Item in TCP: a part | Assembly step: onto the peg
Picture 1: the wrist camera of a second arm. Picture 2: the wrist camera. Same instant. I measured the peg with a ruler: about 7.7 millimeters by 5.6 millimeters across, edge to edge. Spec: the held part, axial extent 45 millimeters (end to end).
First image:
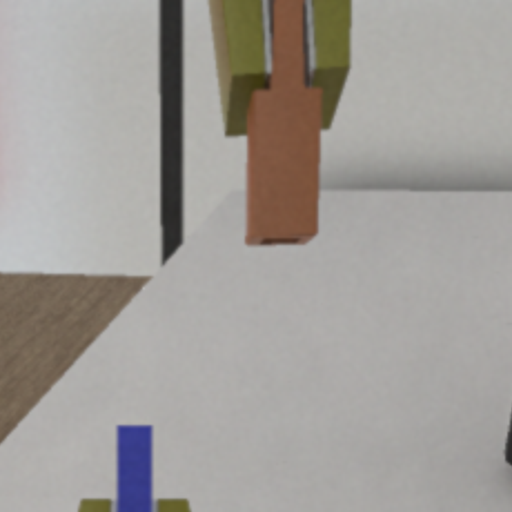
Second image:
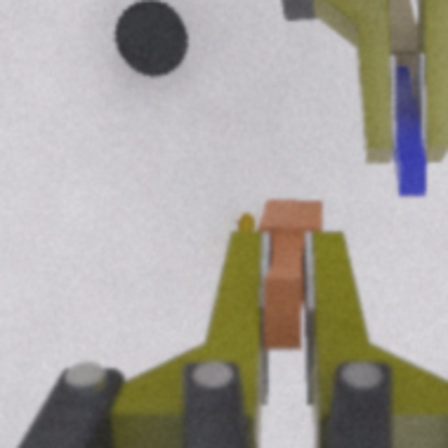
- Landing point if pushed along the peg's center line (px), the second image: (298, 161)
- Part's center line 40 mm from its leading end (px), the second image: (284, 302)

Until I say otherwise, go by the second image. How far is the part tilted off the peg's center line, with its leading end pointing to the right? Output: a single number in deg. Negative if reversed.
-1

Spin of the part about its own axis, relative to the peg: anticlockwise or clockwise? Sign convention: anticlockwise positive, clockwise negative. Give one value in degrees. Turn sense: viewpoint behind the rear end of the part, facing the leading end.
-2

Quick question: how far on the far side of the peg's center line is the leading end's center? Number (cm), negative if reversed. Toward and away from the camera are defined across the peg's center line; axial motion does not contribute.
-0.59

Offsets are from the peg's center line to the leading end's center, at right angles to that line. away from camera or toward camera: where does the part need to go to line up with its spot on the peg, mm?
away from camera, 5.9 mm
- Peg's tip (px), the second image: (412, 180)
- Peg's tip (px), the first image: (134, 429)
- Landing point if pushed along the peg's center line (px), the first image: (281, 423)
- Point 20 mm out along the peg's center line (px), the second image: (420, 228)
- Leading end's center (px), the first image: (280, 241)
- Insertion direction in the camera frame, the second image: [0.07, -0.55, 0.83]

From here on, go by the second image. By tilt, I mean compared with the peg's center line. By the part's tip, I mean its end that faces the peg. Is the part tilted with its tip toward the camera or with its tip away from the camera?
It's tilted 16° with its tip away from the camera.
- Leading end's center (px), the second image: (293, 233)
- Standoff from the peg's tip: 2.96 cm

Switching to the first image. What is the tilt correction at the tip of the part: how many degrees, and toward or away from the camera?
16° toward the camera

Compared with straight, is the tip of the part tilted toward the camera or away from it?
The tip is tilted 16° away from the camera.
